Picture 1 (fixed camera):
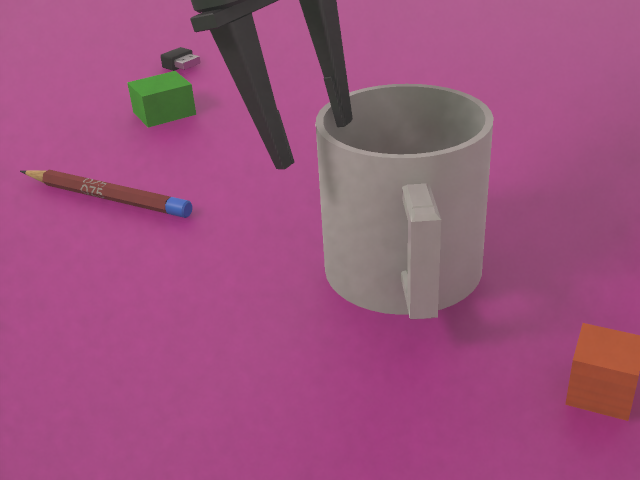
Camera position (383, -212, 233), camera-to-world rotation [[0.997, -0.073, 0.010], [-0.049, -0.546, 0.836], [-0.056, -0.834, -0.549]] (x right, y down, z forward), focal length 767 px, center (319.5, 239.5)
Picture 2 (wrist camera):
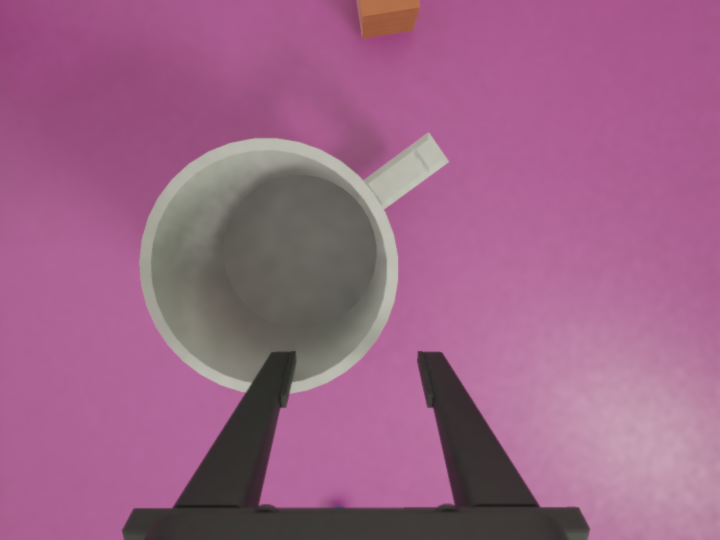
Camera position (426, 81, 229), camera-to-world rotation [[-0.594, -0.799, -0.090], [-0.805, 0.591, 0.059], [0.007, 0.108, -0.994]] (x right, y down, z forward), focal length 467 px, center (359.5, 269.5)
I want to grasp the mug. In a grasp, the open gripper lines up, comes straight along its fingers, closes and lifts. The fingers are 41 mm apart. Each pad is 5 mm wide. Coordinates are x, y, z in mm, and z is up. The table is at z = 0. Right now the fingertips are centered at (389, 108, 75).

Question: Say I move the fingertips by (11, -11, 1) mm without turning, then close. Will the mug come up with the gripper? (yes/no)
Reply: yes

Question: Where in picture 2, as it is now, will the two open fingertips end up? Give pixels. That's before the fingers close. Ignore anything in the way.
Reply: (303, 312) and (426, 312)

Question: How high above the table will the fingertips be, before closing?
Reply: 76 mm

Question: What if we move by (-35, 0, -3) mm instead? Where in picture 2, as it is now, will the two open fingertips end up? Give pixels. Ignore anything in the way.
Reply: (358, 432) and (474, 432)

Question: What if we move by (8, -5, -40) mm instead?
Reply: (307, 308) and (403, 308)

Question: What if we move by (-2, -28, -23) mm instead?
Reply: (365, 301) and (472, 301)

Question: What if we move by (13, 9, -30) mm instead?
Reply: (268, 322) and (369, 322)

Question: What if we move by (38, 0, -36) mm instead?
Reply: (251, 258) and (352, 258)

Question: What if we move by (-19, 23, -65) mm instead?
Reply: (300, 375) and (384, 375)

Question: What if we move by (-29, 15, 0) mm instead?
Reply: (314, 447) and (432, 446)

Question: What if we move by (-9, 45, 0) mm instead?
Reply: (209, 453) and (327, 453)
